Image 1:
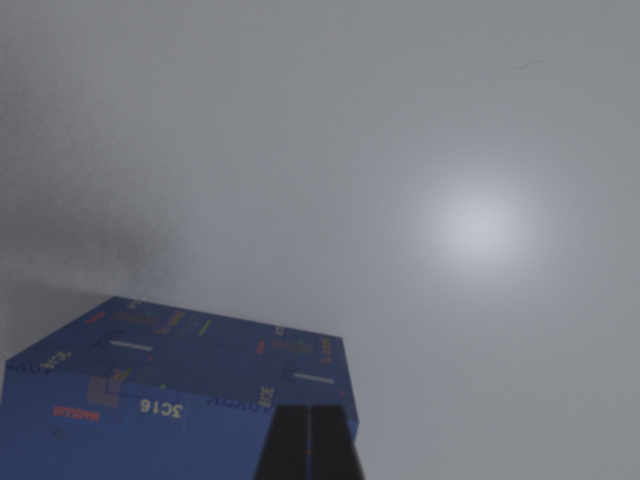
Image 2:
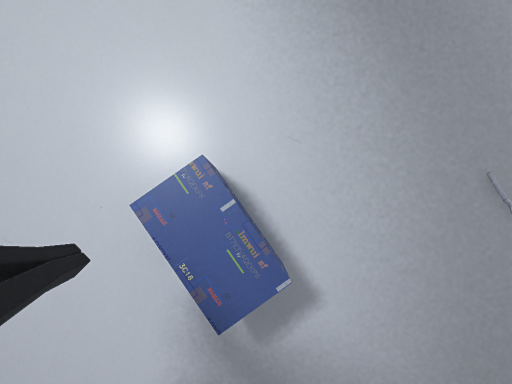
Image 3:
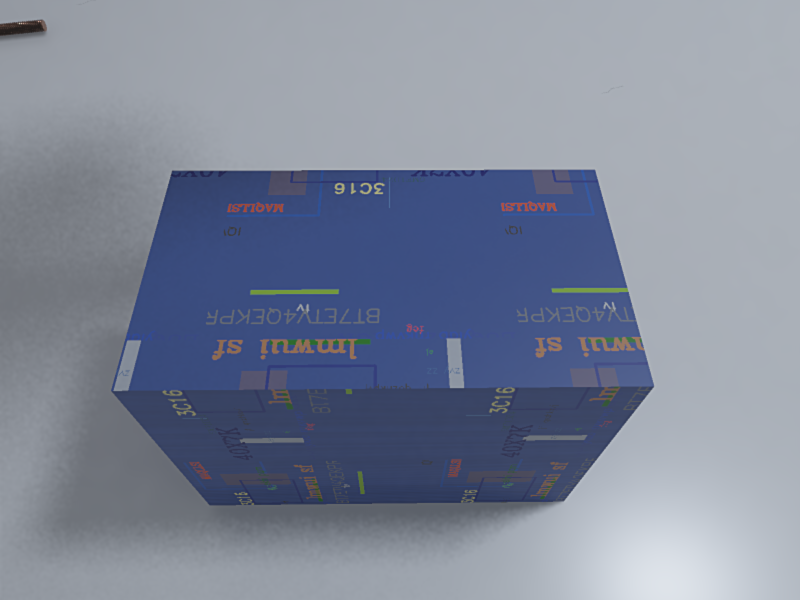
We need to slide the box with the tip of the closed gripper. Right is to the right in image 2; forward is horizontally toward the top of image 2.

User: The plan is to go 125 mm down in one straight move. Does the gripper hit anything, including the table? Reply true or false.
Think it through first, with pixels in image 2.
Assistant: Path of the gripper's tip: [73, 260] to [153, 237]
Height above the table: 132 mm to 6 mm
Nothing is in the way.
Answer: false
